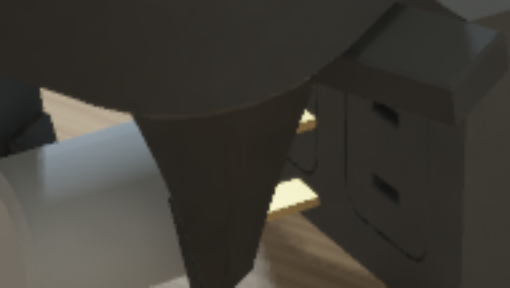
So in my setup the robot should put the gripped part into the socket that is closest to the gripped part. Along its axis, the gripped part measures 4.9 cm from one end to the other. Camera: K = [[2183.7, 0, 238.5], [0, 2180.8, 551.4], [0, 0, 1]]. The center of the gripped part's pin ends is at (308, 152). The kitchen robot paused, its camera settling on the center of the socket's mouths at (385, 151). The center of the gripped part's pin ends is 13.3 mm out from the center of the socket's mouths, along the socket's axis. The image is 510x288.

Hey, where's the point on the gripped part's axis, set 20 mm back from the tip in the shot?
(185, 190)
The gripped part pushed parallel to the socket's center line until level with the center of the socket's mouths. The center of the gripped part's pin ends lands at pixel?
(386, 129)
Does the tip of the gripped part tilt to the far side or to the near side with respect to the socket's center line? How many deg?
2 degrees to the near side
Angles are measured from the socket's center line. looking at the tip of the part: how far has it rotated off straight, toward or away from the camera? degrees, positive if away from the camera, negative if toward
-2°
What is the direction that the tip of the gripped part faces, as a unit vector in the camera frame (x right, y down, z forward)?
[0.89, -0.33, 0.32]
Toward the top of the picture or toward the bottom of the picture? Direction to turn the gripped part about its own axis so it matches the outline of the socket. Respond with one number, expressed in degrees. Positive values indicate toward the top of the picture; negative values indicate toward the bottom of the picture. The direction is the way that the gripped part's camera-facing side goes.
0
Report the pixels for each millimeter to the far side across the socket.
3.2
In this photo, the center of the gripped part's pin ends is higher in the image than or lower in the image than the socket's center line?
Higher
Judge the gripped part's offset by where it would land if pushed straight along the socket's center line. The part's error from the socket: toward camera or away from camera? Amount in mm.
Toward camera, 2.4 mm.
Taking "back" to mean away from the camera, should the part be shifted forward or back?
back
